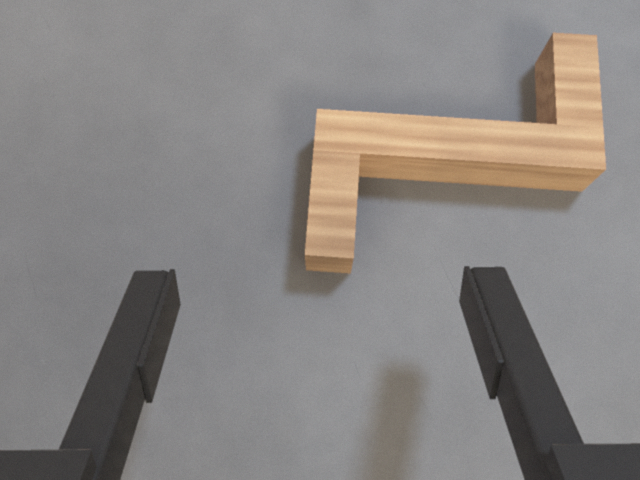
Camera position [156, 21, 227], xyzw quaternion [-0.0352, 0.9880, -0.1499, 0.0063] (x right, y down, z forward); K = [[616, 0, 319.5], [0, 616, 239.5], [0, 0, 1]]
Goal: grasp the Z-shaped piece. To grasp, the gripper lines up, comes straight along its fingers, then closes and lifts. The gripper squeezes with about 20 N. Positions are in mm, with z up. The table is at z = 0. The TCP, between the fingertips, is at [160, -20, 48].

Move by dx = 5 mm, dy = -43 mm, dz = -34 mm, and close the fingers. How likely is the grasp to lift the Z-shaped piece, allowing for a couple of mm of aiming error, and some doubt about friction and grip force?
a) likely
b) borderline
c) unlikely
a

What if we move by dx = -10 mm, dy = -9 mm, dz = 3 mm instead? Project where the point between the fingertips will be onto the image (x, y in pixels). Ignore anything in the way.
[354, 255]

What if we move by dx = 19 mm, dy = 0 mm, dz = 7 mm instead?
[251, 275]

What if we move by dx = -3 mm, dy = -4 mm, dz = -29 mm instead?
[328, 293]
